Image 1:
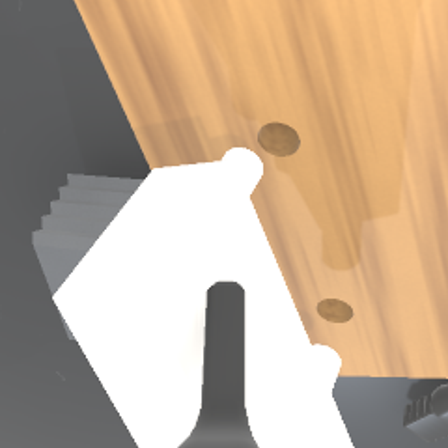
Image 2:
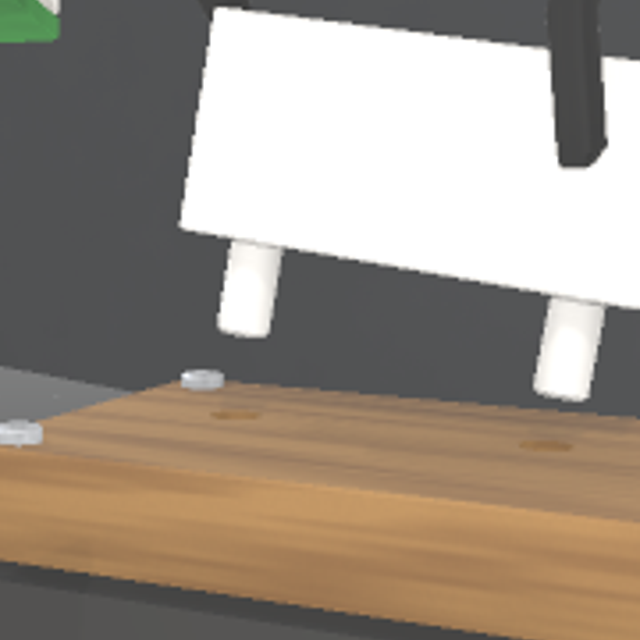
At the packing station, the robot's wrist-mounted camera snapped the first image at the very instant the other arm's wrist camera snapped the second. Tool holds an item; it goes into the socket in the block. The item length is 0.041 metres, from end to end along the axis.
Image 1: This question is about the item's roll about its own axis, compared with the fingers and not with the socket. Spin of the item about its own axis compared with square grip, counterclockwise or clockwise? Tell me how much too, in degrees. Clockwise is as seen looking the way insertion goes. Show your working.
Across its leading end, its midline runs from (269, 266) to (304, 264)
Square in the fingers, that would run from (268, 260) to (305, 270)
So it's rolled about 23° counterclockwise
Final answer: 23 degrees counterclockwise

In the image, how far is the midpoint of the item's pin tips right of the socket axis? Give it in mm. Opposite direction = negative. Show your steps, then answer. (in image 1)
Leading end at (286, 265), socket at (309, 232)
Gap along the axis ≈ 8.2 mm
Pushed straight in, it lands at (295, 231)
Its miss has a component of 13.4 px left
Scale that way ≈ 5.66 px/mm
Offset = 13.4 / 5.66 = 2.4 mm
Final answer: -2.4

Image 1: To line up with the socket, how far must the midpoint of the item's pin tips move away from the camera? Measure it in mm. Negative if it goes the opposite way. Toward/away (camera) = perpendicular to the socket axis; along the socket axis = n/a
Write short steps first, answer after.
Image 1: leading end at (286, 265), socket at (309, 232)
Image 2: leading end at (395, 364), socket at (384, 430)
Let g be the gap along the axis, d the offset away from image 1's camera, and s the offset to the right in image 1
s ≈ -2.4 mm
In image 1 it looks 6.4 mm out along the axis: 0.73 g + 0.69 d + 0.01 s = 6.4
In image 2 it looks 8.4 mm out along the axis: 0.98 g + 0.13 d - 0.13 s = 8.4
Solving: g = 8.2 mm, d = 0.7 mm
Final answer: -0.7

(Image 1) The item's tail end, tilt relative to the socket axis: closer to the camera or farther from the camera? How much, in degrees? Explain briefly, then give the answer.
If it were straight, the item would be seen about 49° from end-on
It's seen about 46° from end-on
Its tail end leans 49 - 46 = 3° closer to the camera, so its leading end points farther from the camera
Final answer: 3 degrees closer

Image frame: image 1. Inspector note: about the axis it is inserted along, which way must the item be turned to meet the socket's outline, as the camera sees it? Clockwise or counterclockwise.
clockwise

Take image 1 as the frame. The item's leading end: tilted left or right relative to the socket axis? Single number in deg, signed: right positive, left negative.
8

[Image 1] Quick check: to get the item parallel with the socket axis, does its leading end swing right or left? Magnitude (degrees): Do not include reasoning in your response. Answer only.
8 degrees left
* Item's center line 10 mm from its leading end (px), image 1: (267, 306)
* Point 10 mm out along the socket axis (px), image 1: (299, 274)
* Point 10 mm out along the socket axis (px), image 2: (386, 352)
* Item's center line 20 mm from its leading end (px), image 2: (424, 208)
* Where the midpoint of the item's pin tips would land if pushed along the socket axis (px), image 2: (393, 427)
